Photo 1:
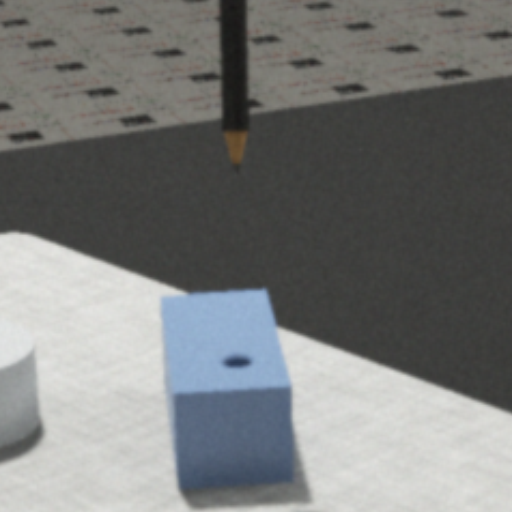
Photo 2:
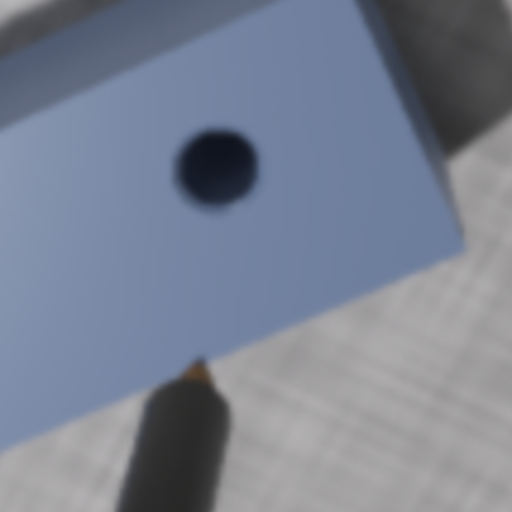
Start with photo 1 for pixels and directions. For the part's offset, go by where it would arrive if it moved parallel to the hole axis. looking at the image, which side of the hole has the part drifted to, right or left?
right

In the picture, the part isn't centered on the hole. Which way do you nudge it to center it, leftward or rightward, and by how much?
Leftward, 1 mm

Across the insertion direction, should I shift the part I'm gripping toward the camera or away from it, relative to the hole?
I should shift it toward the camera.

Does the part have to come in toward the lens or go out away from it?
in

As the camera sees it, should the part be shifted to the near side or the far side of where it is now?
the near side

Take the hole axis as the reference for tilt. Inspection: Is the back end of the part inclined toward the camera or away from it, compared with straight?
The back end is inclined 6° away from the camera.
